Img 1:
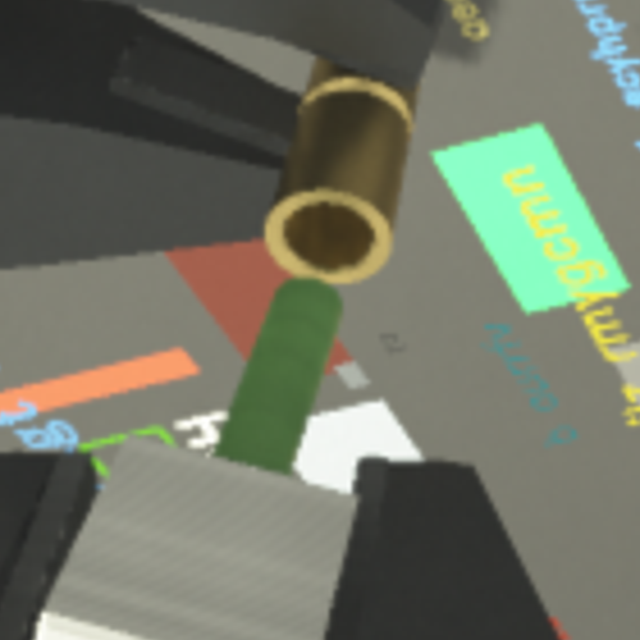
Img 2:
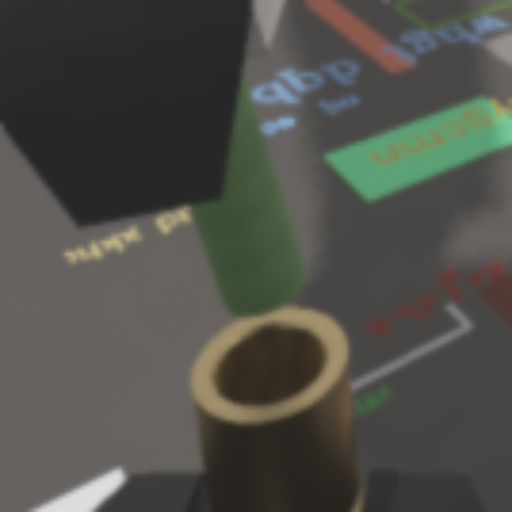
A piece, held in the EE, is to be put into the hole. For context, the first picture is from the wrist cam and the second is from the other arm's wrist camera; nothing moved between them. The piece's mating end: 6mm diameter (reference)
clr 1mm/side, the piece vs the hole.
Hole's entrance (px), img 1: x=328, y=238
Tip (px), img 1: x=307, y=306
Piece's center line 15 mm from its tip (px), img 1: x=257, y=448
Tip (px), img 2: x=264, y=284
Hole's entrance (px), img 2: x=270, y=361
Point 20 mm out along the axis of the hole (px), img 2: x=244, y=126
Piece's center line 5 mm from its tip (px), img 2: x=246, y=231
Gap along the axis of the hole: 7 mm
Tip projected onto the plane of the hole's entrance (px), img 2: x=273, y=365
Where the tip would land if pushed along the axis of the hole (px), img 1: x=323, y=239
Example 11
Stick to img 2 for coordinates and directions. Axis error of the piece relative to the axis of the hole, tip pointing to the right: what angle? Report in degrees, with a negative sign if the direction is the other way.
9
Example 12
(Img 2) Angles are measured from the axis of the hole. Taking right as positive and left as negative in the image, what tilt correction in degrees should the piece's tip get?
-9°
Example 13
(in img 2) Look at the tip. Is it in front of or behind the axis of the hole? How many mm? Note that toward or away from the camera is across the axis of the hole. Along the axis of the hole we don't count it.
0 mm
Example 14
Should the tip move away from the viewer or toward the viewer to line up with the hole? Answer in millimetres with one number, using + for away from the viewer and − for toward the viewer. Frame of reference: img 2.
0
